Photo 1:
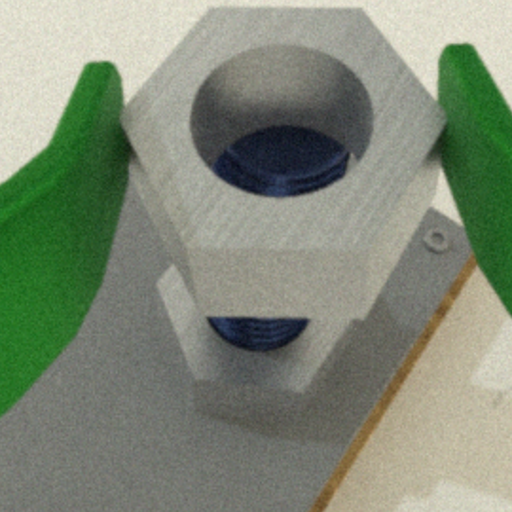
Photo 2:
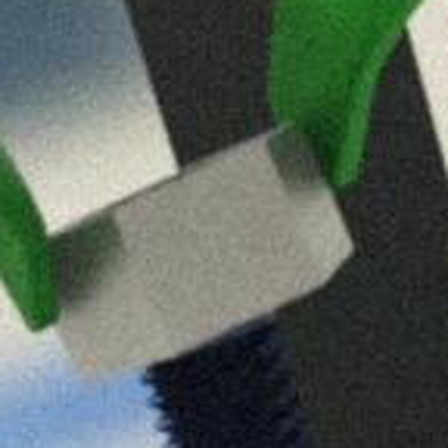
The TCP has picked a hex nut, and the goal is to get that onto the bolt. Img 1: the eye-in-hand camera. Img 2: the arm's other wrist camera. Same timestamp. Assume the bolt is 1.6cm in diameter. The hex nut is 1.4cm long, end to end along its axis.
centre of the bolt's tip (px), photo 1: (286, 112)
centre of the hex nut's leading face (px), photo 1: (285, 194)
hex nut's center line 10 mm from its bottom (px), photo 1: (282, 138)
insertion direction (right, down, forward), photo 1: [-0.07, 0.65, 0.76]
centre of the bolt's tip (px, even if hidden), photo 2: (201, 329)
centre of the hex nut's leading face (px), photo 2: (219, 316)
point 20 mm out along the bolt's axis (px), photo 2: (139, 138)
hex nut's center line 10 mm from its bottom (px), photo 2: (176, 219)
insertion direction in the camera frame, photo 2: [0.31, 0.92, 0.23]
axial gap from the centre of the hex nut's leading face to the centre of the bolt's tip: 1.8 mm
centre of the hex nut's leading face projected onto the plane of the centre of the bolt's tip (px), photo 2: (225, 334)
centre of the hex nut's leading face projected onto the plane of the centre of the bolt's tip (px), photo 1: (283, 203)
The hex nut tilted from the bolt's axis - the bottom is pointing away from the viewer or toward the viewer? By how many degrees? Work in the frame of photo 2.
1 degree away
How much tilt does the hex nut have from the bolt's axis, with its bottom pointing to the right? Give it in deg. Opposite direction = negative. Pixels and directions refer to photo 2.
6
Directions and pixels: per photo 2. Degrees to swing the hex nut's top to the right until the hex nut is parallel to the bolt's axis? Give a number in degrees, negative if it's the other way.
6
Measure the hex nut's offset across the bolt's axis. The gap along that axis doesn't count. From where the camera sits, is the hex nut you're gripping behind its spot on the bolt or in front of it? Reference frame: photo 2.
In front
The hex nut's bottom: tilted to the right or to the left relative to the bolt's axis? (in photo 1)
right
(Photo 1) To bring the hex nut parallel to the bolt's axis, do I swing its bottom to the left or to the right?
left
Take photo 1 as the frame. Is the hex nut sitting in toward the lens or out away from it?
in
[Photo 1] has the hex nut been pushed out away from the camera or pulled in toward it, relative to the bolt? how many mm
pulled in toward the camera, 11.0 mm
